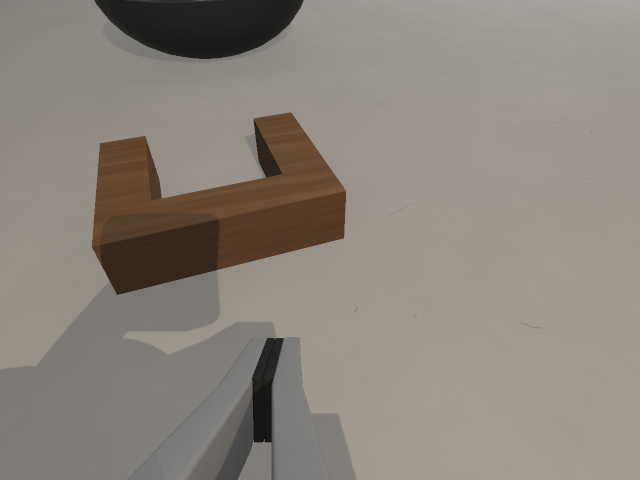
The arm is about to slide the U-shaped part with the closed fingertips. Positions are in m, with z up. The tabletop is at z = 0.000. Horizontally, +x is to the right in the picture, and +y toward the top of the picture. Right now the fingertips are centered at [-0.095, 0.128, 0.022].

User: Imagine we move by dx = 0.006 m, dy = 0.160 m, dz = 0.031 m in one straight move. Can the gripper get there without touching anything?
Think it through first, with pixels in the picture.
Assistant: Path of the gripper's tip: [275, 363] to [306, 54]
Height above the table: 0.022 m to 0.053 m
Nothing is in the way.
Answer: Yes.

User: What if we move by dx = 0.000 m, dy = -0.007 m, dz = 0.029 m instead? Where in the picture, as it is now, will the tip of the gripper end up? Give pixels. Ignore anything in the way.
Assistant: [263, 320]

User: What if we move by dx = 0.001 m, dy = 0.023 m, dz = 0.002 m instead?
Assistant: [285, 295]
